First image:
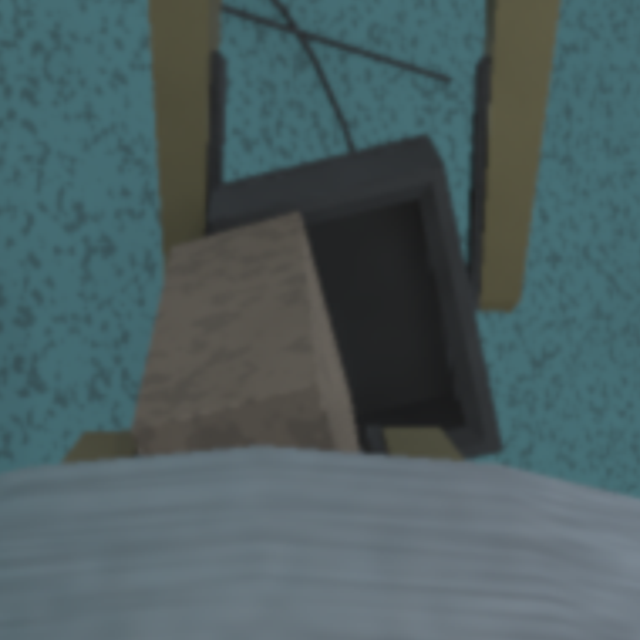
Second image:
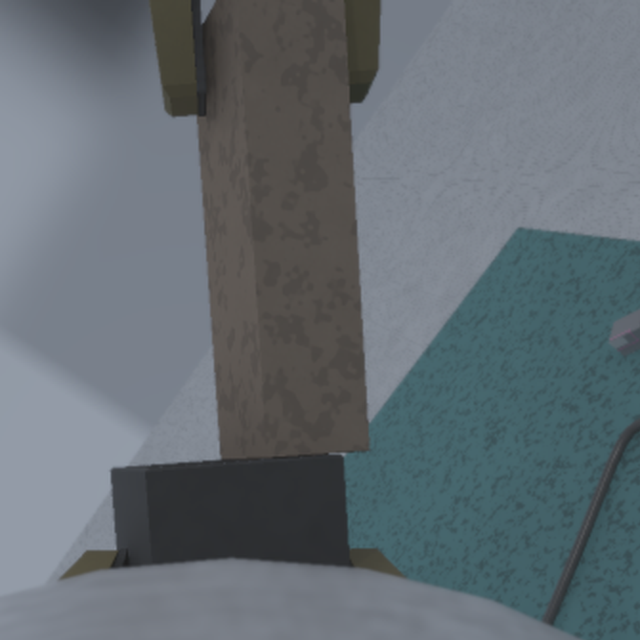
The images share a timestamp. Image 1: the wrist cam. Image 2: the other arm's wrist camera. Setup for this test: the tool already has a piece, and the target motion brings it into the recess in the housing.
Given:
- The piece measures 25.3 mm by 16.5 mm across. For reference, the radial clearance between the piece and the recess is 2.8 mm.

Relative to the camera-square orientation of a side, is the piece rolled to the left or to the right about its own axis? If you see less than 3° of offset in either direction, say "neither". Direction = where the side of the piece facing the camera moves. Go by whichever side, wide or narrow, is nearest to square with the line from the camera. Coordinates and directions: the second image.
Right
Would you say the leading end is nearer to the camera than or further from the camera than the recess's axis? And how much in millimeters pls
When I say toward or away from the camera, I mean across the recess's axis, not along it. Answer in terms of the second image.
1.6 mm nearer
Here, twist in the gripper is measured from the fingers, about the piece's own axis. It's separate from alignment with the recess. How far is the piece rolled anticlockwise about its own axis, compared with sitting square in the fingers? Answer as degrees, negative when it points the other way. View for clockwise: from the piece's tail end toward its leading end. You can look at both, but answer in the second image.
15
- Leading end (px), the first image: x=262, y=323
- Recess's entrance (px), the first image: x=358, y=338
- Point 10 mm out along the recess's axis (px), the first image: x=363, y=361
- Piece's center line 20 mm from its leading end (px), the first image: x=262, y=370
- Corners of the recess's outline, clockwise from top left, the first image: x=245, y=243, x=419, y=201, x=468, y=431, x=301, y=468
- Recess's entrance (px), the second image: x=215, y=461
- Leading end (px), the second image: x=290, y=455
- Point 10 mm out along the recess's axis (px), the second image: x=211, y=400
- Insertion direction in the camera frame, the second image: [0.07, 0.99, 0.08]
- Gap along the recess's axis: 0.1 mm
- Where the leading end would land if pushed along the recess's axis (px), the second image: x=290, y=456
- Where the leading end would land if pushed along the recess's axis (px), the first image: x=262, y=323
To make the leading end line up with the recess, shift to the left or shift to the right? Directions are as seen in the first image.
Right
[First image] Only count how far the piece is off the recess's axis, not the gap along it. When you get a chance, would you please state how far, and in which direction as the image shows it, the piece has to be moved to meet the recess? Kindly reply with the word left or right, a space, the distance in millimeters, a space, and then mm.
right 12.0 mm
